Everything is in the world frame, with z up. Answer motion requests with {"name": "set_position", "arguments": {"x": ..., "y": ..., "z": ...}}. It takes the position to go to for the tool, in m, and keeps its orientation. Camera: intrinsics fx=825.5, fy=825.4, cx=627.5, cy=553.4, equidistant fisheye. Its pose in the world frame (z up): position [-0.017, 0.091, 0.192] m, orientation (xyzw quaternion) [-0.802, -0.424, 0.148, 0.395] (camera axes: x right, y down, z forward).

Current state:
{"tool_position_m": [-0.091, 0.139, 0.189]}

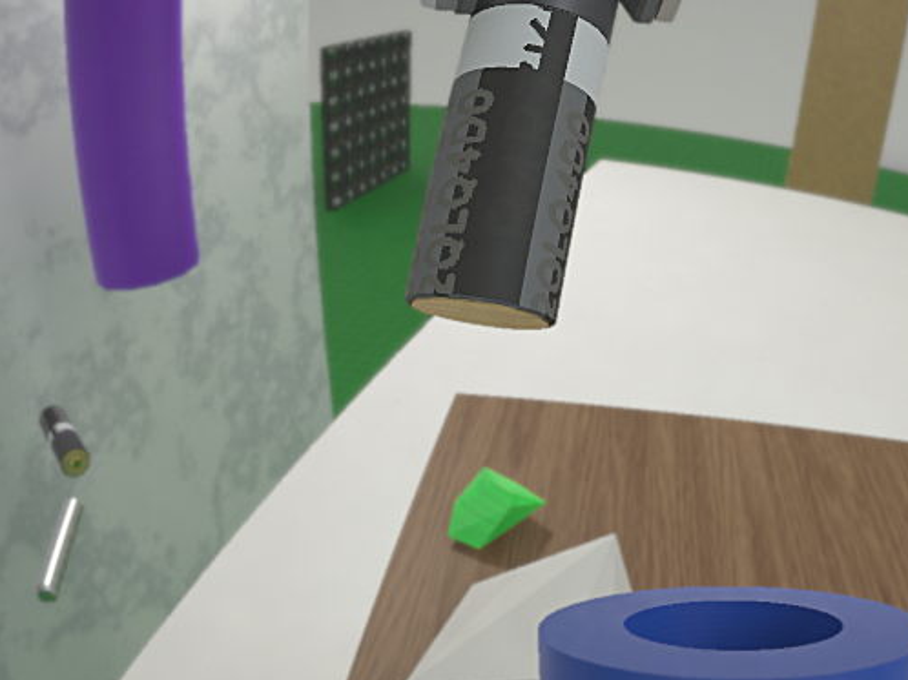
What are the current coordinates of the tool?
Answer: [-0.091, 0.139, 0.189]

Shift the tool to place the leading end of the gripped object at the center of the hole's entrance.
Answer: {"name": "set_position", "arguments": {"x": -0.056, "y": 0.142, "z": 0.178}}
